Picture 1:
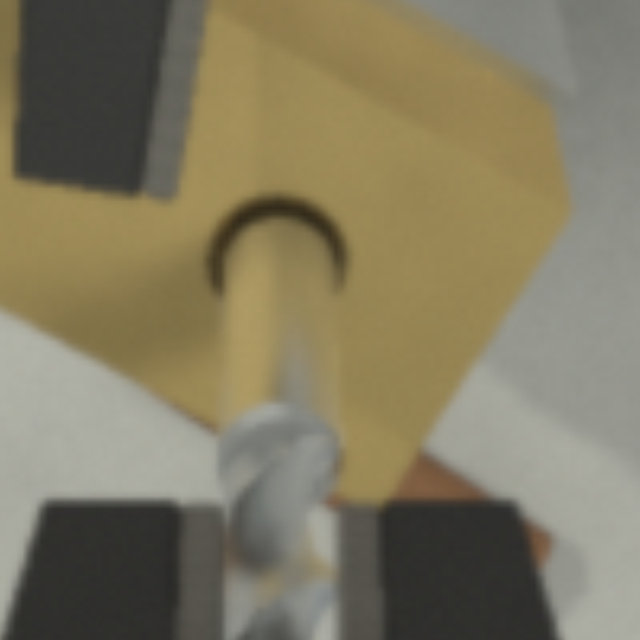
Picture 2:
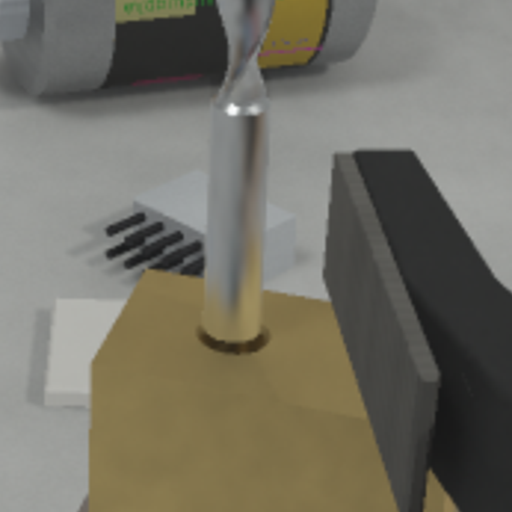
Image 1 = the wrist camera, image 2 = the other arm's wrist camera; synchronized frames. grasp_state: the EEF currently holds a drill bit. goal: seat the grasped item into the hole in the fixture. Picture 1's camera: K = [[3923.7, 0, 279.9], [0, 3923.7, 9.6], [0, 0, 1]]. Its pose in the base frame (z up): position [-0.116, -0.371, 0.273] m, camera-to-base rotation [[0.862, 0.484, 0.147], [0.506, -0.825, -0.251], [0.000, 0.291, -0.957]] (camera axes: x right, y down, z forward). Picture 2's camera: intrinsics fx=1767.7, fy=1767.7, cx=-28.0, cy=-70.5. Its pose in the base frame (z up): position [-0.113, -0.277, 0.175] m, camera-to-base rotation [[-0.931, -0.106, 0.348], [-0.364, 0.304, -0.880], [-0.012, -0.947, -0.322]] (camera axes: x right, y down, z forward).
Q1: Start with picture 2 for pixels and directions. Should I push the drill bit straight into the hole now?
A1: Yes. It's lined up and straight, so guide it straight in.
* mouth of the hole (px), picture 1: (277, 260)
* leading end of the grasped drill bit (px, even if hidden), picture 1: (279, 266)
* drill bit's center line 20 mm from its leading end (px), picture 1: (279, 411)
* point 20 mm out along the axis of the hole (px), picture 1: (277, 405)
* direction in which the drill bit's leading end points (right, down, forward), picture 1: [0.00, -0.29, 0.96]
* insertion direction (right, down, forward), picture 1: [0.00, -0.29, 0.96]
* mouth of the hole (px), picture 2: (233, 334)
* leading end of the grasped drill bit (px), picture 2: (231, 331)
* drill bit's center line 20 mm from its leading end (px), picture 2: (238, 157)
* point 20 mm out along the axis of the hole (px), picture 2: (240, 159)
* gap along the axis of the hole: 0.2 mm
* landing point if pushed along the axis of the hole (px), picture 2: (231, 332)
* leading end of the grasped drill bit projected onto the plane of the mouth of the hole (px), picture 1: (279, 265)
